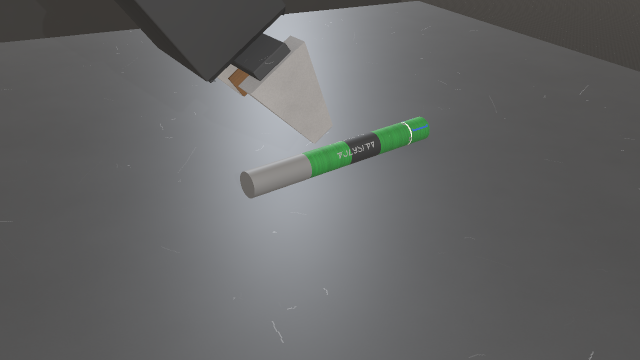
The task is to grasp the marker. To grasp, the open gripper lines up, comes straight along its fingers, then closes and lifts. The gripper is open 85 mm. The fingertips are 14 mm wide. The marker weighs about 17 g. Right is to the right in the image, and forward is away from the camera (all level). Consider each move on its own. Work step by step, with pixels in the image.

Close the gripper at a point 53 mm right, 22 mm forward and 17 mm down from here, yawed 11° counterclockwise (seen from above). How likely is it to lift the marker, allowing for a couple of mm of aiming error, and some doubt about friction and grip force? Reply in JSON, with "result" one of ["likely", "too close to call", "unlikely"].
Open fingertips: (323, 105) and (418, 140)
Their height above the table: 23 mm
Way in: clear.
Between the pads: nothing. They close 3 mm short of it.
Answer: {"result": "unlikely"}

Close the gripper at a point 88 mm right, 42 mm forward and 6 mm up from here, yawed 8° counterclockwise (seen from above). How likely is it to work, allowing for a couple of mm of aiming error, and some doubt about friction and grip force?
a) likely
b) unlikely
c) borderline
Open fingertips: (373, 64) and (470, 93)
Their height above the table: 45 mm
Way in: clear.
Between the pads: nothing. They close 45 mm to the side of it.
Answer: b

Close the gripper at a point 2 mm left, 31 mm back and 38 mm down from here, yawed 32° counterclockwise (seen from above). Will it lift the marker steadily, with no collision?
Open fingertips: (218, 174) and (343, 204)
Their height above the table: 2 mm
Way in: a finger hits the table at (342, 213).
Answer: No.

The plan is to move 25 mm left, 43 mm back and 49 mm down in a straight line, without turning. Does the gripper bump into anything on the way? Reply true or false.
Path of the gripper's tip: (282, 109) to (237, 215)
Height above the table: 40 mm to -9 mm
After 52 mm, a finger hits the table at (276, 228).
Answer: true
